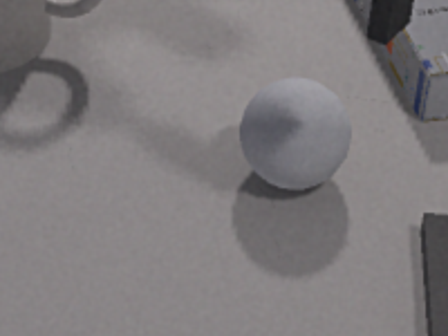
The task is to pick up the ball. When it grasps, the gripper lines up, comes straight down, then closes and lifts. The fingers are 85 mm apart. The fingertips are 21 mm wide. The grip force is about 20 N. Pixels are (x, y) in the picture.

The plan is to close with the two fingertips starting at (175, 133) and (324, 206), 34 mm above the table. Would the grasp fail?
Yes
